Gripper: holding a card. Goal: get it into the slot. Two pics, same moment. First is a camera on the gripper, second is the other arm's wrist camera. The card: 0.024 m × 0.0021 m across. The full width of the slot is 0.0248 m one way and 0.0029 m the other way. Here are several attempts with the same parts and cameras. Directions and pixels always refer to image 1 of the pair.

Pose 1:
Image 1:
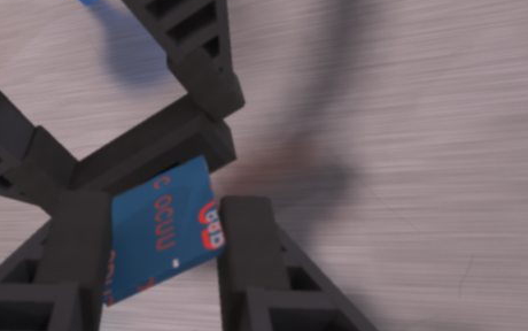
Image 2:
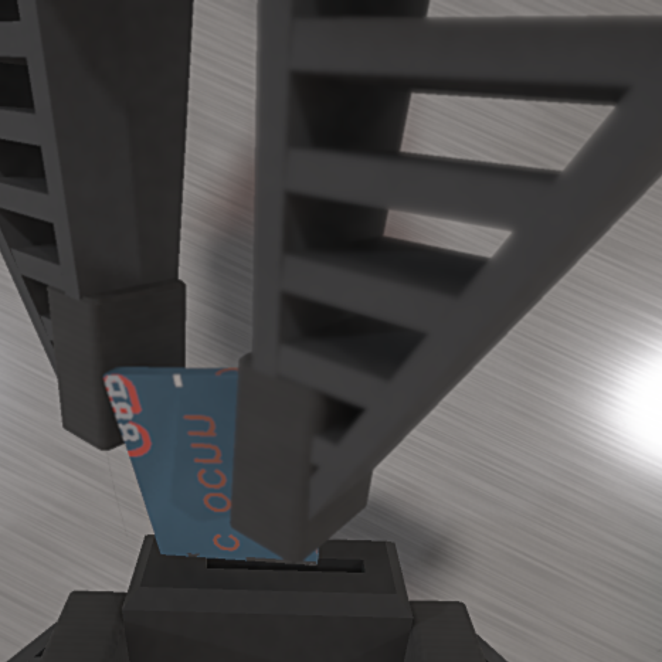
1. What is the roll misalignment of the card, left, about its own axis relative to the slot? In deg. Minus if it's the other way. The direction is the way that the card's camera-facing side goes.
-10
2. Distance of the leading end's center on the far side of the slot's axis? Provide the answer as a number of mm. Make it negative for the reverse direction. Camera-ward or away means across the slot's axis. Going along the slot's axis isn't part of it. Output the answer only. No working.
-6.0
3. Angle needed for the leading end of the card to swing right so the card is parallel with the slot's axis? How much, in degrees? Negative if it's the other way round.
3
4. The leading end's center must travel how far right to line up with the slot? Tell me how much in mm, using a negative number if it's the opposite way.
-4.3
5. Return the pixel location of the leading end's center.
(159, 179)
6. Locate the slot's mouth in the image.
(141, 188)

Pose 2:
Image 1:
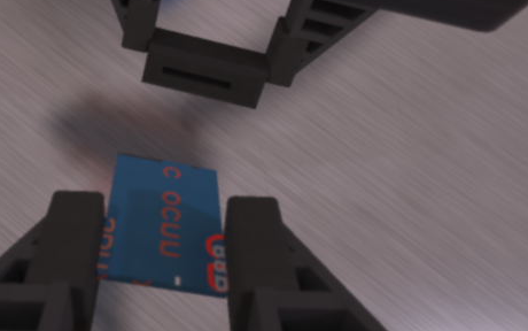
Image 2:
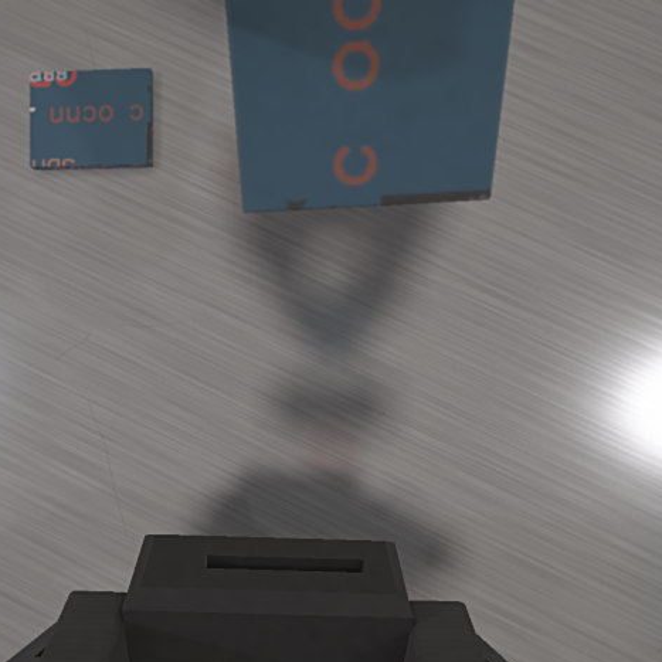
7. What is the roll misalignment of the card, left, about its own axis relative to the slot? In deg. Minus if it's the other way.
-1
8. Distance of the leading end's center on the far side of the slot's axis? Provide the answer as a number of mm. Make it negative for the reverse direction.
-6.9
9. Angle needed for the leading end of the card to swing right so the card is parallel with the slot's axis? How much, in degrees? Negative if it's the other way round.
5
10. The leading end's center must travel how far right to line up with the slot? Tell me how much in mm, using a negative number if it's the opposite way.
5.1
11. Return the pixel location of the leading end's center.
(166, 163)
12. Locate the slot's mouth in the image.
(197, 78)

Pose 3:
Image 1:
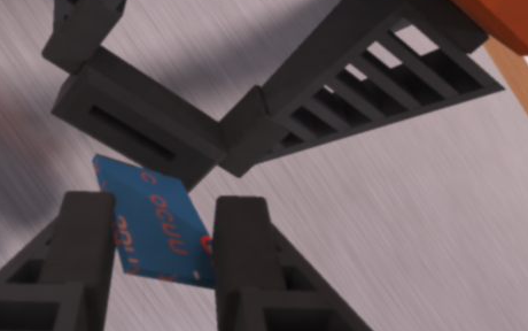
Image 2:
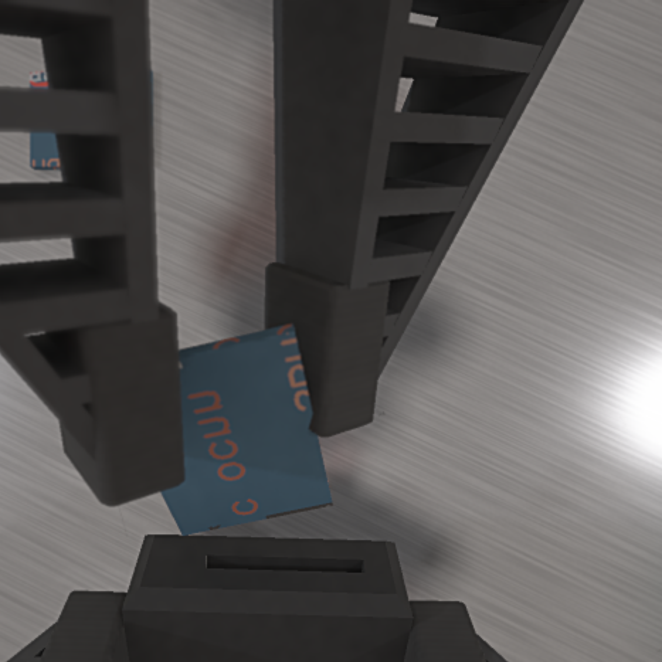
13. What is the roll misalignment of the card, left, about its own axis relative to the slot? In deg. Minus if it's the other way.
4
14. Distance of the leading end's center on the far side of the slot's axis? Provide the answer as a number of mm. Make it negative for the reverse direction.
5.8
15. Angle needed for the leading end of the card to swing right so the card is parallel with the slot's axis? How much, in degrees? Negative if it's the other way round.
17
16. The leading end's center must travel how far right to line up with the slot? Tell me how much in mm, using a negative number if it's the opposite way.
-1.9
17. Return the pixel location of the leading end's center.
(138, 170)
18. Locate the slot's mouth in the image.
(133, 134)

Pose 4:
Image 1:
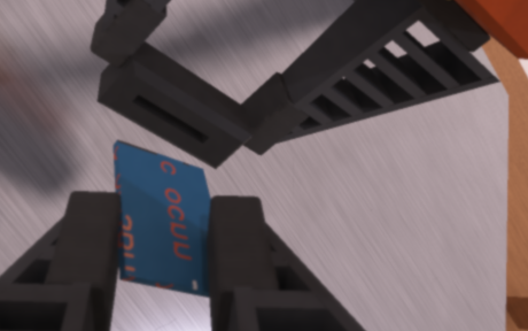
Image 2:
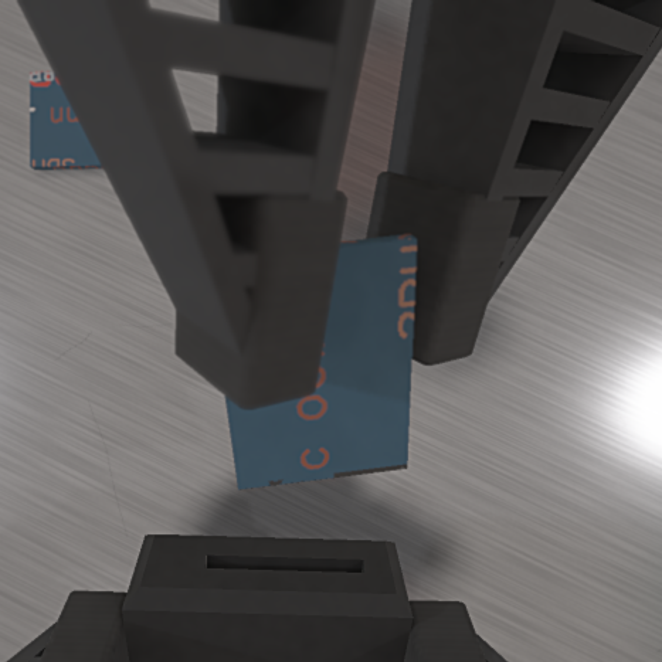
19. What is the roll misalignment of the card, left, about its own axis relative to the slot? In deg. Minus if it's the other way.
6
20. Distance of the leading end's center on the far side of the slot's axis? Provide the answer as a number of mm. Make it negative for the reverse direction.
-2.9
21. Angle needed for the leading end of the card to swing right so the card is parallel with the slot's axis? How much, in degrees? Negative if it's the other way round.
5
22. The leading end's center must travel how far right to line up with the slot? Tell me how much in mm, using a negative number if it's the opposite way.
3.6
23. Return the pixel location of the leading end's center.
(159, 156)
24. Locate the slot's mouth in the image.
(172, 120)
